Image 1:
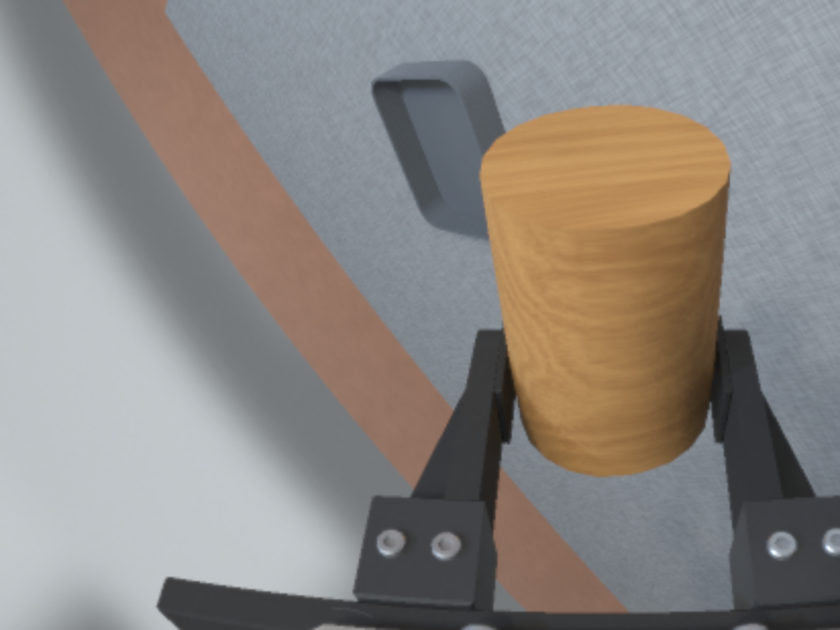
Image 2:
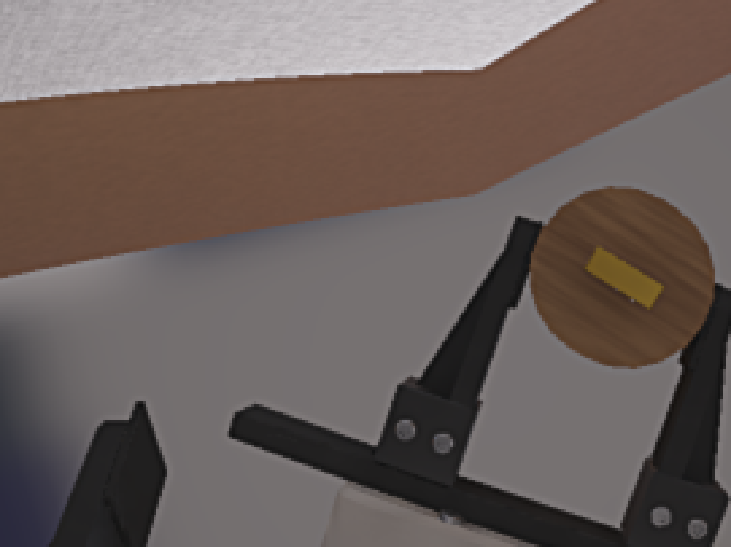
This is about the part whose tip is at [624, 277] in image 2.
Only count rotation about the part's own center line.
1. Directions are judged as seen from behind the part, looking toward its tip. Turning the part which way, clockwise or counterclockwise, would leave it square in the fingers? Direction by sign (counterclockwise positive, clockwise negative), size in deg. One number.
-12.3
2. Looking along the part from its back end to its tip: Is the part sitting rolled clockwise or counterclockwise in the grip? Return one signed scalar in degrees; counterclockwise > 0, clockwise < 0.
12.3
